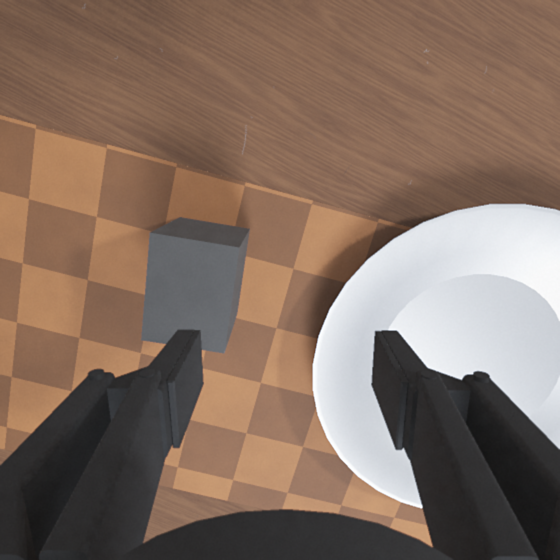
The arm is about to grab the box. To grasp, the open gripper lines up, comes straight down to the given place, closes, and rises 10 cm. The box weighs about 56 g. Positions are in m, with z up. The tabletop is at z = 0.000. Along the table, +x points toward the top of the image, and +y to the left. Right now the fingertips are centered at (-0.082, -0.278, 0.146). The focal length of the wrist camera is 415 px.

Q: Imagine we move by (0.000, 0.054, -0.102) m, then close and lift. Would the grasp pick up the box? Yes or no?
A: Yes

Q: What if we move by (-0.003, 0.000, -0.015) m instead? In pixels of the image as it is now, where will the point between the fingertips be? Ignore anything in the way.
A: (287, 348)

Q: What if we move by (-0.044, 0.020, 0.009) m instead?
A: (237, 467)

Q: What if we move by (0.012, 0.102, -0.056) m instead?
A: (91, 285)

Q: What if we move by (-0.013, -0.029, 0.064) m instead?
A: (399, 518)

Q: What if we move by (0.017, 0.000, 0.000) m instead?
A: (287, 317)

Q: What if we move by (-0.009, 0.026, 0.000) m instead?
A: (221, 377)

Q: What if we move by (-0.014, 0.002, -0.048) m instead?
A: (283, 340)
